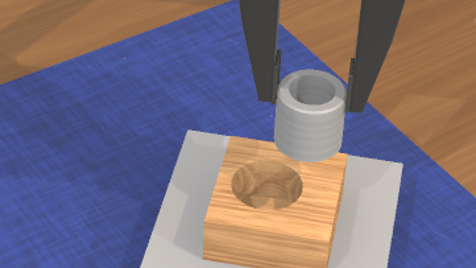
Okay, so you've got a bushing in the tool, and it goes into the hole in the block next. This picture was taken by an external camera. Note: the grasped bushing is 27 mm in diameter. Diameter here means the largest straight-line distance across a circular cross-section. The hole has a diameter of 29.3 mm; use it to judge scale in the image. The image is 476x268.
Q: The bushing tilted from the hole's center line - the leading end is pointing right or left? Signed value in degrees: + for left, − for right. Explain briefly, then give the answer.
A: Leading end at (307, 139)
20 mm back along its center line: (311, 100)
If it were straight, that would be at (311, 100)
The difference has a component of 0.0 px right
At about 2.58 px/mm, that's 0.0 / 2.58 = 0.0 mm
Its tail end leans asin(0.0 / 20) = 0° that way
=> 0
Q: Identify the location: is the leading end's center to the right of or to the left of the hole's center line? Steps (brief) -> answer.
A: Leading end at (307, 139), hole at (267, 184)
Gap along the axis ≈ 25.4 mm
Pushed straight in, it lands at (303, 186)
Its miss has a component of 36.7 px right
Scale that way ≈ 2.46 px/mm
Offset = 36.7 / 2.46 = 14.9 mm
=> Right
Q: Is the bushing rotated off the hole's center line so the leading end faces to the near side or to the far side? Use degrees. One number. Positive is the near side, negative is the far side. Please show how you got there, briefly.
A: Leading end at (307, 139)
20 mm back along its center line: (311, 100)
If it were straight, that would be at (311, 100)
The difference has a component of 0.0 px to the near side
At about 1.64 px/mm, that's 0.0 / 1.64 = 0.0 mm
Its tail end leans asin(0.0 / 20) = 0° that way
=> 0
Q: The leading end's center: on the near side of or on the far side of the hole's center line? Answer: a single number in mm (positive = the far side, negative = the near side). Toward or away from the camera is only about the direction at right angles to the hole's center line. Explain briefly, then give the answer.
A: Leading end at (307, 139), hole at (267, 184)
Gap along the axis ≈ 25.4 mm
Pushed straight in, it lands at (303, 186)
Its miss has a component of 1.5 px to the far side
Scale that way ≈ 1.69 px/mm
Offset = 1.5 / 1.69 = 0.9 mm
=> 0.9
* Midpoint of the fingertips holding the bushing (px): (311, 99)
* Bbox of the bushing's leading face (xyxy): [273, 117, 341, 162]
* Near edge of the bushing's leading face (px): (306, 162)
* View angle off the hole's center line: 47 deg
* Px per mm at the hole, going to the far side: 1.7
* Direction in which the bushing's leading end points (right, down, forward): [-0.06, 0.80, 0.60]
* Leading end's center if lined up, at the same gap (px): (270, 137)
